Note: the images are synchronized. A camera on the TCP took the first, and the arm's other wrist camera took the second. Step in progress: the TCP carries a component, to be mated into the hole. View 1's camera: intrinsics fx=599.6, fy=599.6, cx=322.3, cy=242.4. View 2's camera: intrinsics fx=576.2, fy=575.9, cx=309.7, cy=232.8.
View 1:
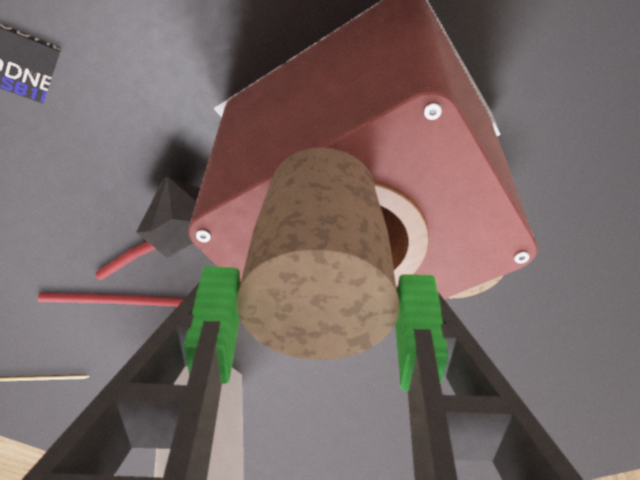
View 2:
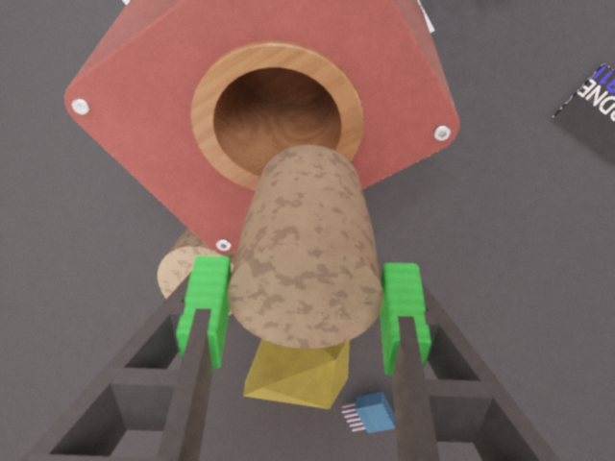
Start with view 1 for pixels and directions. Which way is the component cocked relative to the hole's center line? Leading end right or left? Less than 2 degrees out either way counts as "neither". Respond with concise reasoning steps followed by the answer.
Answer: Leading end at [322, 191]
30 mm back along its center line: [319, 271]
If it were straight, that would be at [319, 271]
The difference has a component of 0.0 px left
At about 4.4 px/mm, that's 0.0 / 4.4 = 0.0 mm
Its tail end leans asin(0.0 / 30) = 0° that way
So: neither
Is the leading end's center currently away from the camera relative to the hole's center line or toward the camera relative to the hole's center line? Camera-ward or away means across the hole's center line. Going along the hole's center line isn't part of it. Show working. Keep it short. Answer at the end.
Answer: View 1: leading end at [322, 191], hole at [351, 245]
View 2: leading end at [309, 187], hole at [277, 127]
Let g be the gap along the axis, d the offset away from view 1's camera, and s the offset to the right in view 1
s ≈ -8.0 mm
In view 1 it looks -14.2 mm out along the axis: 0.67 g + 0.75 d + 0.03 s = -14.2
In view 2 it looks 15.0 mm out along the axis: 0.52 g - 0.84 d + 0.13 s = 15.0
Solving: g = 0.3 mm, d = -18.9 mm
So: toward
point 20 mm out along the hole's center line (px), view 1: [352, 296]
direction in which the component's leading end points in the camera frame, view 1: [0.02, -0.66, 0.75]
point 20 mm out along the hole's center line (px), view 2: [271, 173]
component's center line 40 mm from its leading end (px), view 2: [305, 294]
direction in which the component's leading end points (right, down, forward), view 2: [0.02, -0.66, 0.75]
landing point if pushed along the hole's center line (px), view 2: [309, 187]
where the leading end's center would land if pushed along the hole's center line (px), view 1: [322, 191]
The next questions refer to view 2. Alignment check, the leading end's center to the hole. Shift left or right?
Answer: left
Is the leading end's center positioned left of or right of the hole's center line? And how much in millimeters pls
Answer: right, 9.8 mm
